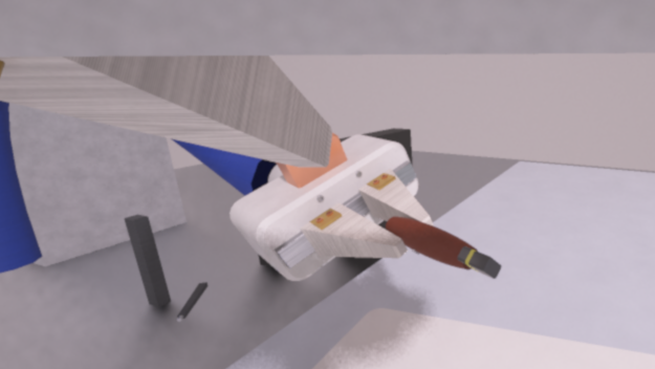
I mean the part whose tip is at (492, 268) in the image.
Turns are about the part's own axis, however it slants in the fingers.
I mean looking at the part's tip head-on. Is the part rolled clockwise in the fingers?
No
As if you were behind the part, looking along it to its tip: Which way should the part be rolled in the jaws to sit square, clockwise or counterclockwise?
Counterclockwise
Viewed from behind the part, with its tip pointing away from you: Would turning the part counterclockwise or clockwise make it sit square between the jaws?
Counterclockwise
